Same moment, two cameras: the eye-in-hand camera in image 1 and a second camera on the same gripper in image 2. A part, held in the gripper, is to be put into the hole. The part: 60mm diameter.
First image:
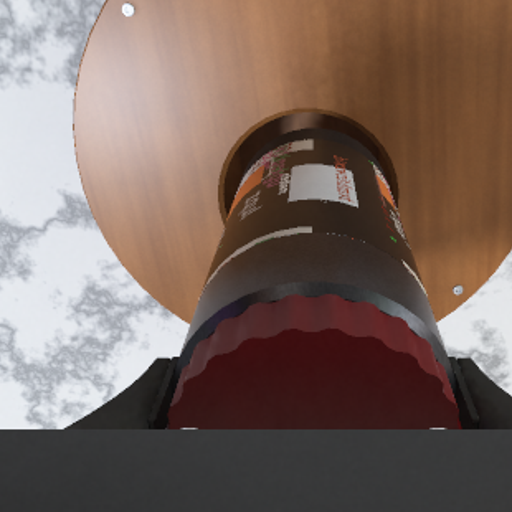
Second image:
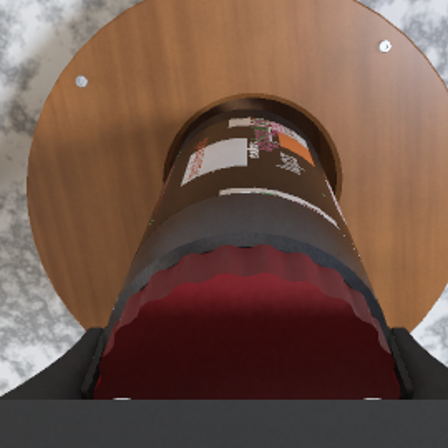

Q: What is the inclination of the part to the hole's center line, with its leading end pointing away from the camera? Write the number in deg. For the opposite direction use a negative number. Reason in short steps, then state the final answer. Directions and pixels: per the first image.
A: Leading end at (313, 202)
50 mm back along its center line: (313, 254)
If it were straight, that would be at (313, 254)
The difference has a component of 0.1 px toward the camera
At about 2.79 px/mm, that's 0.1 / 2.79 = 0.0 mm
Its rear end leans asin(0.0 / 50) = 0° that way
So: 0
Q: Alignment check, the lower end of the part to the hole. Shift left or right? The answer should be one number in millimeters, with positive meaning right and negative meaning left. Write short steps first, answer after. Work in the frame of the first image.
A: Leading end at (313, 202), hole at (308, 200)
Gap along the axis ≈ 0.2 mm
Pushed straight in, it lands at (313, 201)
Its miss has a component of 5.7 px right
Scale that way ≈ 2.5 px/mm
Offset = 5.7 / 2.5 = 2.3 mm
So: -2.3
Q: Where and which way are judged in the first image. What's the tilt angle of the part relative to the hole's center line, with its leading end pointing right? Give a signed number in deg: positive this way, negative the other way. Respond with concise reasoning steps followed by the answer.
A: Leading end at (313, 202)
50 mm back along its center line: (313, 254)
If it were straight, that would be at (313, 254)
The difference has a component of 0.1 px left
At about 3.07 px/mm, that's 0.1 / 3.07 = 0.0 mm
Its rear end leans asin(0.0 / 50) = 0° that way
So: 0
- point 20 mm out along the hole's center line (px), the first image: (307, 218)
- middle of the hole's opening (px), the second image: (252, 184)
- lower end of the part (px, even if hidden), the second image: (247, 183)
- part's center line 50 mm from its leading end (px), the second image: (247, 229)
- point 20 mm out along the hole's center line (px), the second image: (253, 201)
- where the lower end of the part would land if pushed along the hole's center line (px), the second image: (247, 183)
